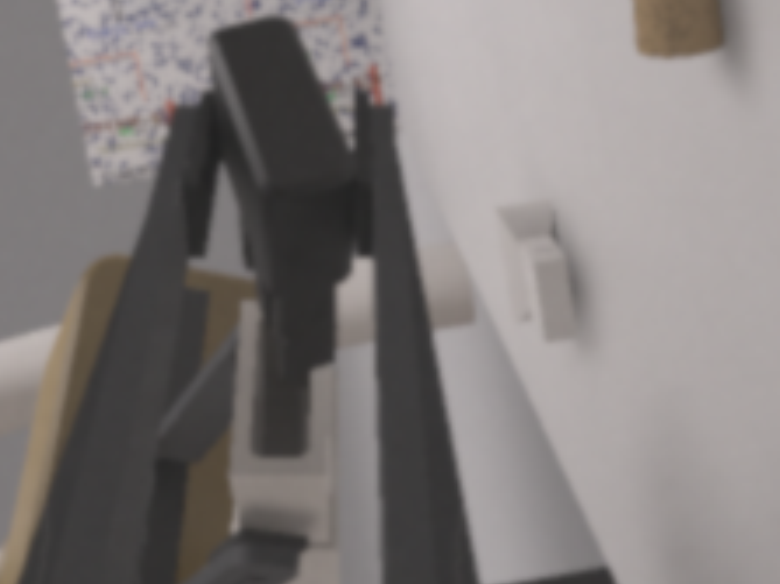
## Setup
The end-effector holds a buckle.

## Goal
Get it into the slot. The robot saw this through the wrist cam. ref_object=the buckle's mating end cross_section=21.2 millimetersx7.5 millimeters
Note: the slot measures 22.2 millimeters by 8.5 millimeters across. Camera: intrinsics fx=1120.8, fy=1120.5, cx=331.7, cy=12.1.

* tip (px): x=287, y=309
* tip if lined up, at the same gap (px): x=277, y=321

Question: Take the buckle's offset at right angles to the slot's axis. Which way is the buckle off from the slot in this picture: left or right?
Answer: right
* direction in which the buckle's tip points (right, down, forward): [-0.01, 0.69, 0.72]
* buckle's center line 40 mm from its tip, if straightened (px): x=274, y=128
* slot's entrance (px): x=282, y=383

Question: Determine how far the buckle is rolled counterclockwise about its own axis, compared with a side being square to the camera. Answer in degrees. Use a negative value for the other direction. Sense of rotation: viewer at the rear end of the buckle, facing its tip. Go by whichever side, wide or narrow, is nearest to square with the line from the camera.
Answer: +15

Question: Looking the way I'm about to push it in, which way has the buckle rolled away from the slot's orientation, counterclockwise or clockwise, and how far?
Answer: Counterclockwise, 20°.

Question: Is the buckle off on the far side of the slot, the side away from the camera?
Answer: Yes

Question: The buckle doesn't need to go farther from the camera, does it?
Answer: No, it doesn't.

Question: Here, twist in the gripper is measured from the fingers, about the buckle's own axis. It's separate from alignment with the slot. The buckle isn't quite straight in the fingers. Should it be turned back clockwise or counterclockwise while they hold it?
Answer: It should be turned back clockwise, 20 degrees.

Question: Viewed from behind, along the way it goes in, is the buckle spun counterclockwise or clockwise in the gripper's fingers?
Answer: counterclockwise
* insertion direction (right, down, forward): [0.01, 0.70, 0.72]
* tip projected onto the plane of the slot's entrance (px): x=292, y=371
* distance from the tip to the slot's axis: 0.2 cm
